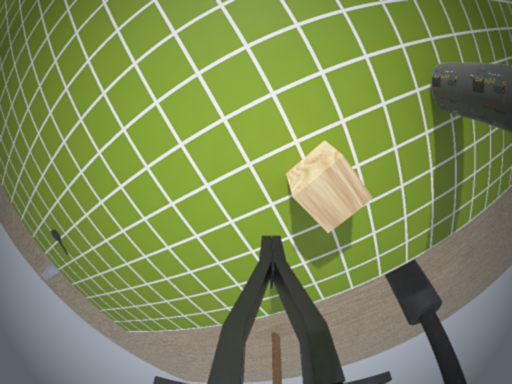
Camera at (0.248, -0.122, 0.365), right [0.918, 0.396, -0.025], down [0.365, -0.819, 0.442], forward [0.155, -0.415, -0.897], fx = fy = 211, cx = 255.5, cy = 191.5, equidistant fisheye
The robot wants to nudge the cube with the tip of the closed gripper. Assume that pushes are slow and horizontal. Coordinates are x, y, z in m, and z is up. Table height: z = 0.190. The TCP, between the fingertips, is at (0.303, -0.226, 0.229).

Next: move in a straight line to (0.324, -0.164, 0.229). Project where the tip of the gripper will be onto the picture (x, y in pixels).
(331, 195)

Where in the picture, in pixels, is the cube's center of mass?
(327, 184)

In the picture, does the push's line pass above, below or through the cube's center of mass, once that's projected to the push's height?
Through it

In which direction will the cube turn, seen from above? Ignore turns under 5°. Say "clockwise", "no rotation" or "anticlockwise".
no rotation

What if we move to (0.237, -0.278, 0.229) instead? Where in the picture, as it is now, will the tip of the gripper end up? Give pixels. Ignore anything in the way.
(183, 259)

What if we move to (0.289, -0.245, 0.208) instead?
(248, 240)

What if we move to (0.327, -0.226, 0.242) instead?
(296, 263)

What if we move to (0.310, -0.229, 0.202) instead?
(274, 232)

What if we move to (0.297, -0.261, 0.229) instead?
(248, 269)

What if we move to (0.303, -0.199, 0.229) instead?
(285, 221)

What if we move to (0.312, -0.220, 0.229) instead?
(283, 243)
